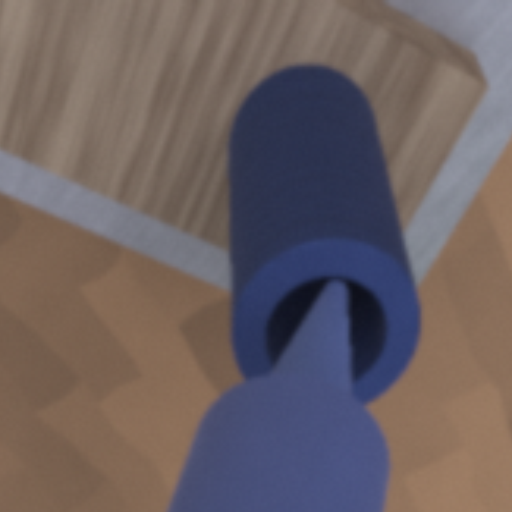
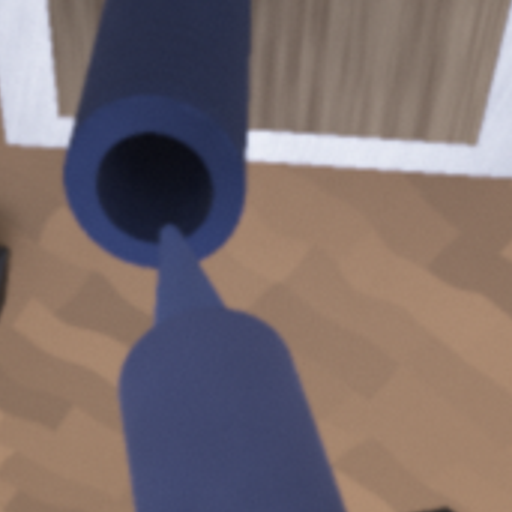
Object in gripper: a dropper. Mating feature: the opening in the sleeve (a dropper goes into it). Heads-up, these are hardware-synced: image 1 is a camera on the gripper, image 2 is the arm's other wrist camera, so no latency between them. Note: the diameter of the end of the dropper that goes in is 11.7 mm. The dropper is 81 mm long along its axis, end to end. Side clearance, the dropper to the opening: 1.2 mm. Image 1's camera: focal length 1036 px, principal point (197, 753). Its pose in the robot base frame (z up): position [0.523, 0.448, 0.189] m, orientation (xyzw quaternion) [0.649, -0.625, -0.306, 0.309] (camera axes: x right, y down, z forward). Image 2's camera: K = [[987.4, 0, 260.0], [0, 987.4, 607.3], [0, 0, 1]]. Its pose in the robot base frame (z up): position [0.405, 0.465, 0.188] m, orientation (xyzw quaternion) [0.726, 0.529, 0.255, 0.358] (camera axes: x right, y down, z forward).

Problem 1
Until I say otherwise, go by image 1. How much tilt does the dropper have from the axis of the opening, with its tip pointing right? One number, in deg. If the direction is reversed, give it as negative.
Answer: 11
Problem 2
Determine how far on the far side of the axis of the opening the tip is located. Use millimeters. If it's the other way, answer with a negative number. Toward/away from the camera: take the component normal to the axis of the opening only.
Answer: -5.3
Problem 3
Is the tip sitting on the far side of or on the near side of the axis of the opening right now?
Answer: Near side
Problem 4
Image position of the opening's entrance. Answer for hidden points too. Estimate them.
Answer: (325, 336)
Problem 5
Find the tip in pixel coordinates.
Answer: (335, 290)
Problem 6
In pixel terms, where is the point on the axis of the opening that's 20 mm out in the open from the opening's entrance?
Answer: (338, 439)
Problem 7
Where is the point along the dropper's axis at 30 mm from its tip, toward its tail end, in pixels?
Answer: (293, 450)
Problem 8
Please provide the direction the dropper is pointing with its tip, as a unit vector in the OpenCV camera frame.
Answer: [0.21, -0.77, 0.61]
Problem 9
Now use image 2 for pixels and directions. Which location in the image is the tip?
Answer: (169, 234)
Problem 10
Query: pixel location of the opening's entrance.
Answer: (154, 190)
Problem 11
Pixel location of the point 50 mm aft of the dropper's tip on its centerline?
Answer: (236, 504)
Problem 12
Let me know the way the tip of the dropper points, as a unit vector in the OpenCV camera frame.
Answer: [-0.18, -0.73, 0.66]
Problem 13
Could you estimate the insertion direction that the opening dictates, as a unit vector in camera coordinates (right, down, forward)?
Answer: [0.01, -0.79, 0.61]
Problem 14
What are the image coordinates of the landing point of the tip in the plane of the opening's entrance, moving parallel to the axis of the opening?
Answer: (170, 232)
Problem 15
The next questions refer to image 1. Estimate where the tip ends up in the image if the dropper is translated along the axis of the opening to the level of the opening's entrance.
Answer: (335, 288)
